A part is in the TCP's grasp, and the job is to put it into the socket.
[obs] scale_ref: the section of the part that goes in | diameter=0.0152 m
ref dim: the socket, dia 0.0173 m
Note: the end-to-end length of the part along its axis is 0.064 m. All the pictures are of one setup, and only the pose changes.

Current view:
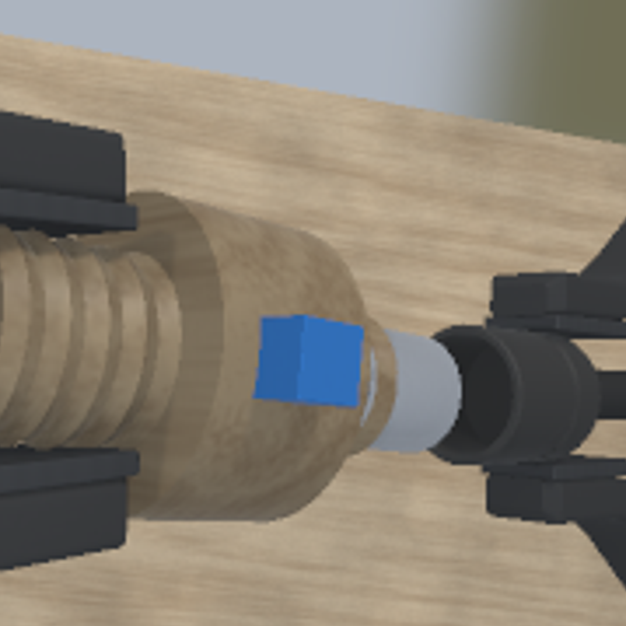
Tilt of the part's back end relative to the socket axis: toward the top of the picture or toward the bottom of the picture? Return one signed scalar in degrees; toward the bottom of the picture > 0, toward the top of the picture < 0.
-5
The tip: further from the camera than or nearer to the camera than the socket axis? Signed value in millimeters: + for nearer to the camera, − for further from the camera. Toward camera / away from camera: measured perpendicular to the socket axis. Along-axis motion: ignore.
2.1
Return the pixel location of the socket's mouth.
(460, 394)

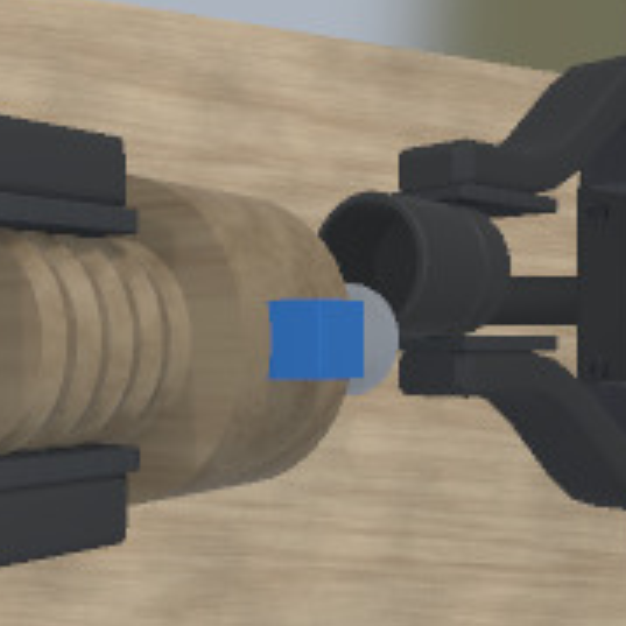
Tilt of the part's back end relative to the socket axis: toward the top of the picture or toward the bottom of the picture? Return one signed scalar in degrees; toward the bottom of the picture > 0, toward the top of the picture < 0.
0
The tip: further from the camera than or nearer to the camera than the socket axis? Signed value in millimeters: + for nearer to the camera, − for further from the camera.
-1.0
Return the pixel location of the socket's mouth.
(365, 263)

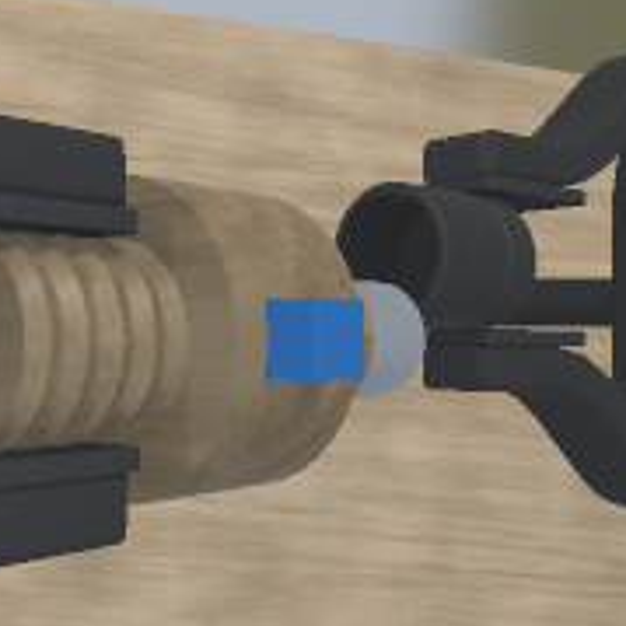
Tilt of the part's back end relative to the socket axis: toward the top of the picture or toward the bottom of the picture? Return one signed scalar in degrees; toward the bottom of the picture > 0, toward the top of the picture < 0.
0
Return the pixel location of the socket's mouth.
(386, 254)

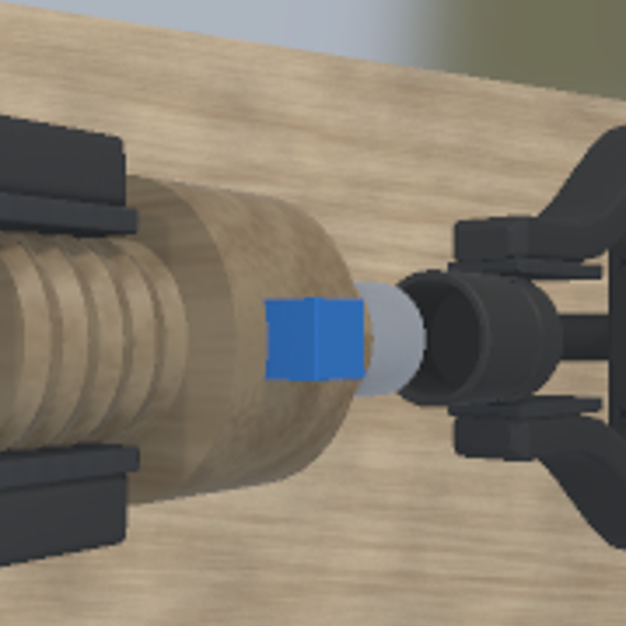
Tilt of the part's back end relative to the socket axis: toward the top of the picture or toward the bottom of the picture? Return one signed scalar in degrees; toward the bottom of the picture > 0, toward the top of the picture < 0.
0
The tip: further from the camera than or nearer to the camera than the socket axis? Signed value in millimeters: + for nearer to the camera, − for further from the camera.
0.0
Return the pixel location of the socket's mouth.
(428, 338)

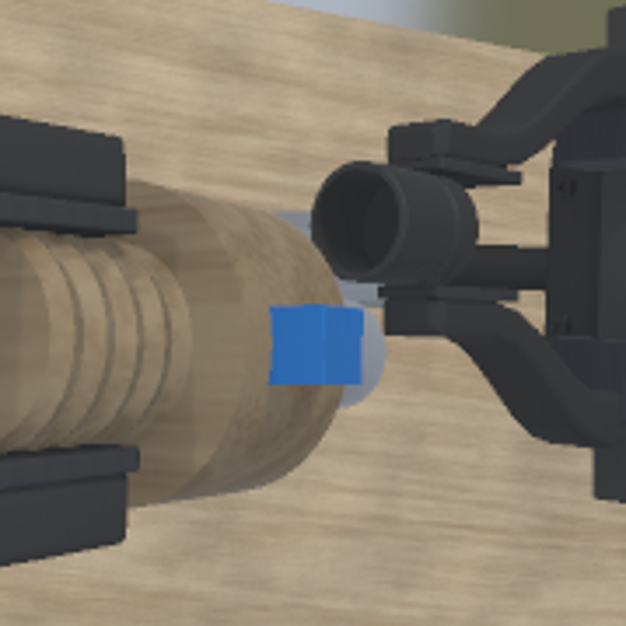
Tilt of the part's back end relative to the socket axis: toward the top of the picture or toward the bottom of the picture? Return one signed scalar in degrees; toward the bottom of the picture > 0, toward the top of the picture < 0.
-3
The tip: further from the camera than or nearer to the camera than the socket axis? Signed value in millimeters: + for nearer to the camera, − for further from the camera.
16.5
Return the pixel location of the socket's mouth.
(355, 221)

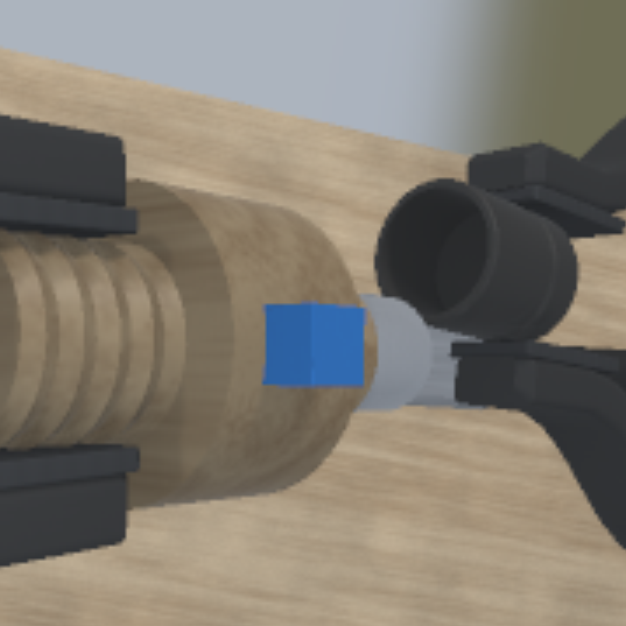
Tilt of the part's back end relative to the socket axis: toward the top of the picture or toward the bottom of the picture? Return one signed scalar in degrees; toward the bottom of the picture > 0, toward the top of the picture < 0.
5
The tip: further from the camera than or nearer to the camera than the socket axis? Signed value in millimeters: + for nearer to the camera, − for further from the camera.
-1.6
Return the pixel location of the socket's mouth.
(432, 250)

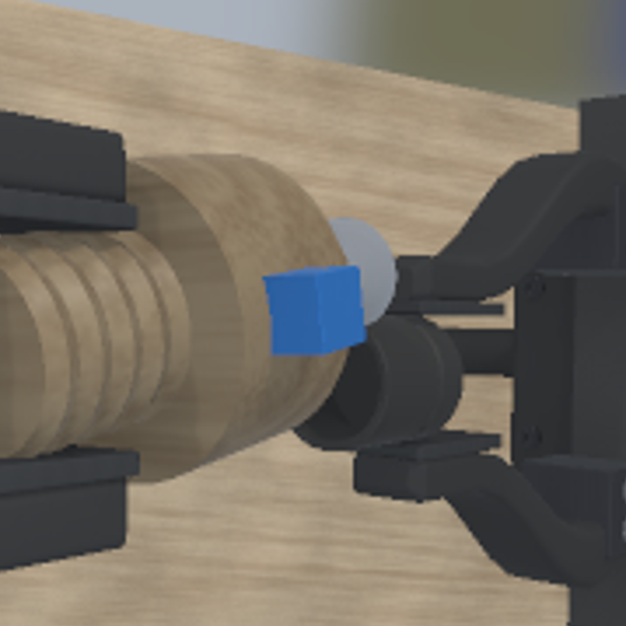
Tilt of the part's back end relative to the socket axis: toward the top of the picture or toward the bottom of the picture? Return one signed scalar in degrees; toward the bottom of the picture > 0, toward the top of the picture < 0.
9
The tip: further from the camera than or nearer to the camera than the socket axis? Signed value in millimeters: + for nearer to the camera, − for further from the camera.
5.6
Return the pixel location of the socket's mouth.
(328, 382)

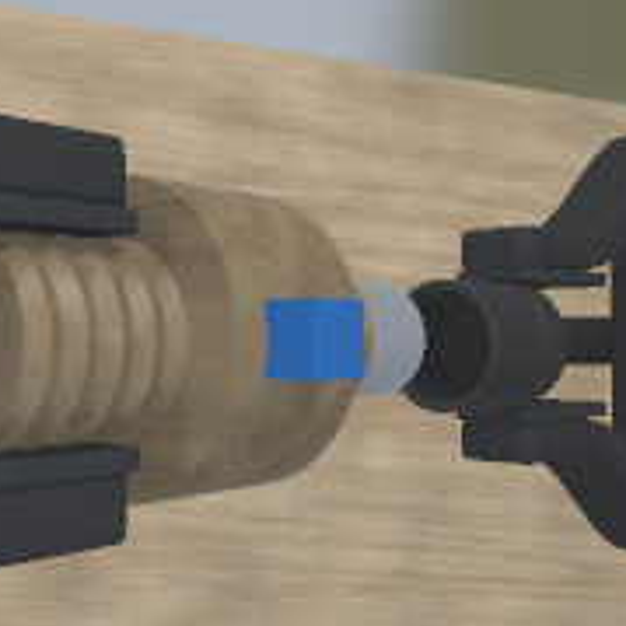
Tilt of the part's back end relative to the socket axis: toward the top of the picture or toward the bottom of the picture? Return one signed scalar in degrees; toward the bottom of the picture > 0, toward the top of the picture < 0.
0
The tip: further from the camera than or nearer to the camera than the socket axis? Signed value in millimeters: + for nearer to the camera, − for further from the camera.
1.8
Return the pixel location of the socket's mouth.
(438, 345)
